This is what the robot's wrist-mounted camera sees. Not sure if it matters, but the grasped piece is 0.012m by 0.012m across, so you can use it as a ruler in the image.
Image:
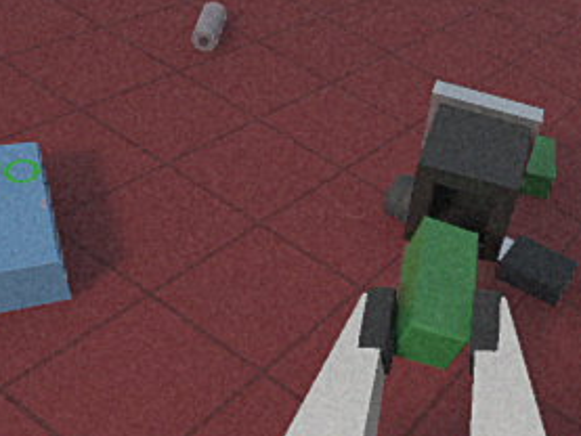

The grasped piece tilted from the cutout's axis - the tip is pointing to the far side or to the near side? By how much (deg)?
5.1 degrees to the near side

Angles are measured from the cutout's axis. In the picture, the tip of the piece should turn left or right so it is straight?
right

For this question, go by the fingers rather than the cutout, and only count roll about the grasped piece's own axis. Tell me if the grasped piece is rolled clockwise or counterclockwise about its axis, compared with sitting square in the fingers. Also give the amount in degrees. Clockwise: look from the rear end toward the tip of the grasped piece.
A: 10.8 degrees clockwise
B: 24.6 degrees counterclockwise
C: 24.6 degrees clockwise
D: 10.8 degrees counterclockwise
C

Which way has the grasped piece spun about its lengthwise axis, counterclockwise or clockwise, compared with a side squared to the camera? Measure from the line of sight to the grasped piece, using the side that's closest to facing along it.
clockwise

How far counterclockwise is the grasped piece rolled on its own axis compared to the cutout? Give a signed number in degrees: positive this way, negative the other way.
-12.9

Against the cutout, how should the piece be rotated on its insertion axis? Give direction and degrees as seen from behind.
Anticlockwise 12.9°
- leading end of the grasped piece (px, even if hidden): x=441, y=240
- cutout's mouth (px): x=459, y=216
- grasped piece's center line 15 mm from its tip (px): x=435, y=294
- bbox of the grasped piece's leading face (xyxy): [409, 217, 473, 261]
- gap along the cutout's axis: 9.2 mm
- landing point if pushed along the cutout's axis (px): x=448, y=213
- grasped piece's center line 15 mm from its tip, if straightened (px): x=427, y=288
